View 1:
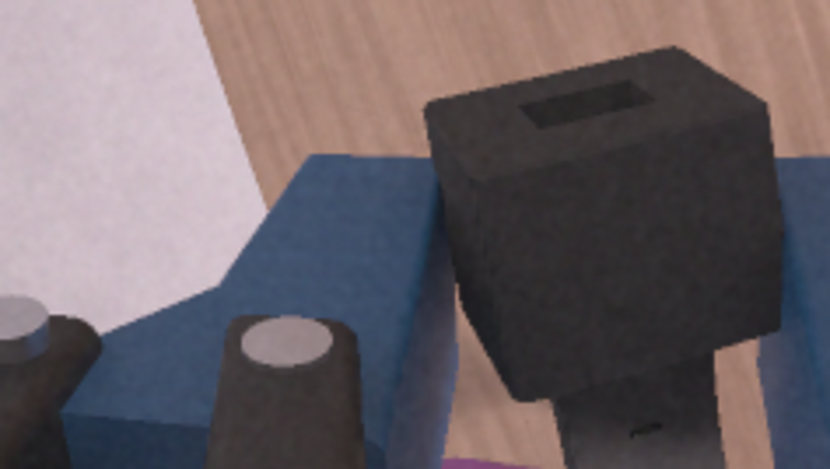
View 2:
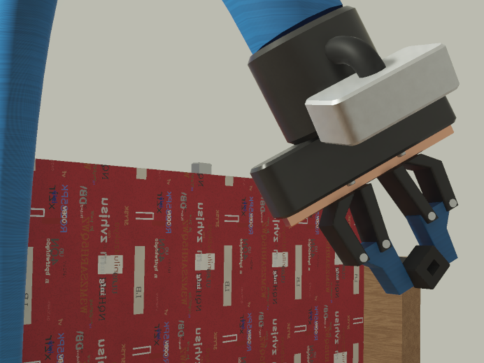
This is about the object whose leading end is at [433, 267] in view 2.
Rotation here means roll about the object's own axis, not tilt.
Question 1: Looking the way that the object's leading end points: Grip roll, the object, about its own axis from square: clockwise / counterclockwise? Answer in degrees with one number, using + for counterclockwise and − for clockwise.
-18
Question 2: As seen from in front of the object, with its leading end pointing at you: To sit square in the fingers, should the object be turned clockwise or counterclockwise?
clockwise
